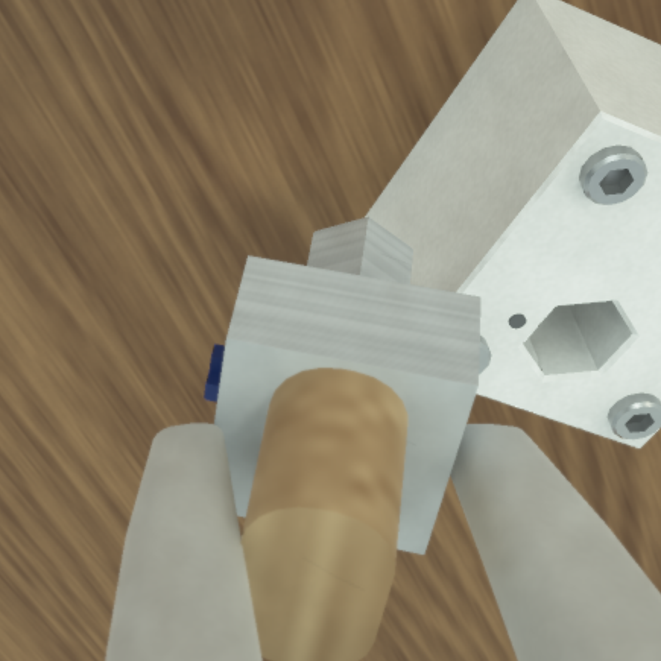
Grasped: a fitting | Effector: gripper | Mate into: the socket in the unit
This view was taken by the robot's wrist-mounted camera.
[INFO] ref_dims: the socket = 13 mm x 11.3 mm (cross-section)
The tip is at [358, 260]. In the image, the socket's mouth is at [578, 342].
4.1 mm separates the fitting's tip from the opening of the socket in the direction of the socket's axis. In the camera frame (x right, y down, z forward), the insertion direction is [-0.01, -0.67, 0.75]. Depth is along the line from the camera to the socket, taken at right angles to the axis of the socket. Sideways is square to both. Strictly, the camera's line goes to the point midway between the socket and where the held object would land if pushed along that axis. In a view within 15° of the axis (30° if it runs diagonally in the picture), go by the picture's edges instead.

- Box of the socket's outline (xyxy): [526, 304, 631, 378]
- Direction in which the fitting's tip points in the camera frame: [0.24, -0.63, 0.74]
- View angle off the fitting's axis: 36°
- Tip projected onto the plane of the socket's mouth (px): [352, 238]
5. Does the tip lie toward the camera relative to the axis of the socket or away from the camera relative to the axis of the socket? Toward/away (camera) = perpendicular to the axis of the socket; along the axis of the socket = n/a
Toward
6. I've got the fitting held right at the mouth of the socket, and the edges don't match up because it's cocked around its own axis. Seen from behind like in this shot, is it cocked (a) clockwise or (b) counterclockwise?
b
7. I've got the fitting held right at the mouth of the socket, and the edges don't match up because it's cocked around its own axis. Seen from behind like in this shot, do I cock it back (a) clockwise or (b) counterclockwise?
a
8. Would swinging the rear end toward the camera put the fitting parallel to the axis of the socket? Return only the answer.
No
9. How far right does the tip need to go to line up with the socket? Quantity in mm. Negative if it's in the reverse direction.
19.7
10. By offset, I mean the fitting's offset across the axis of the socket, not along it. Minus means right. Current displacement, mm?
19.7 mm
